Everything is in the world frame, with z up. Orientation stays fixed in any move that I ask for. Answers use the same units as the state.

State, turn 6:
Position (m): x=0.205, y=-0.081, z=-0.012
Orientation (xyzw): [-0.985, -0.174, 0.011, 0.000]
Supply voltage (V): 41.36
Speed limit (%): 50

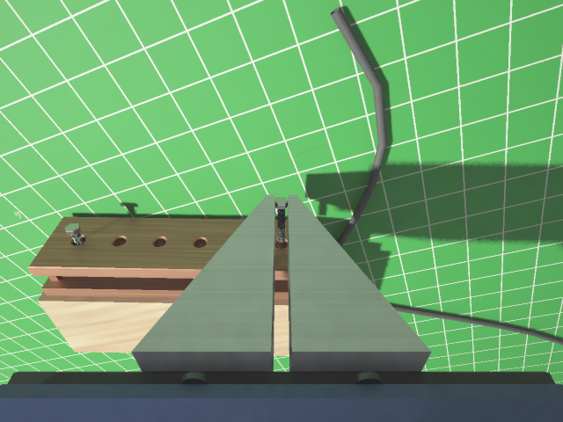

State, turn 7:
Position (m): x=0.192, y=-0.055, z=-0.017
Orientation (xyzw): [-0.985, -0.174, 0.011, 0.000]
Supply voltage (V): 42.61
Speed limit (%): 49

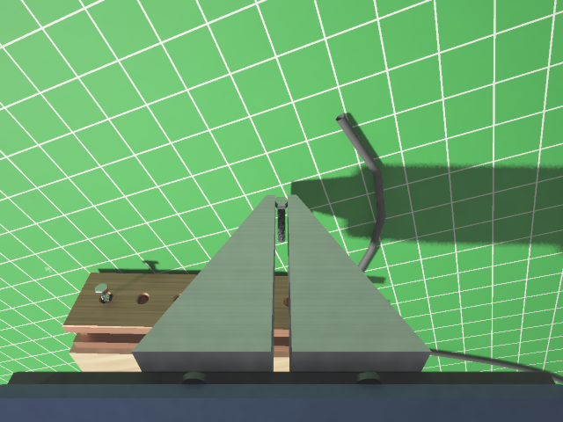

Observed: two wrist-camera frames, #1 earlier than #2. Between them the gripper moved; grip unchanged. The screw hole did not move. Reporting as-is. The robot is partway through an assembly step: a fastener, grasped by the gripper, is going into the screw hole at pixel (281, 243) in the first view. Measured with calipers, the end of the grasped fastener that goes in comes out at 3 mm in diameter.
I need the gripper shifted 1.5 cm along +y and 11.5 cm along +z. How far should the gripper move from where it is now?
x=0.000, y=0.015, z=0.115

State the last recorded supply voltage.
42.61 V

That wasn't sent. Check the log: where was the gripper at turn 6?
x=0.205, y=-0.081, z=-0.012
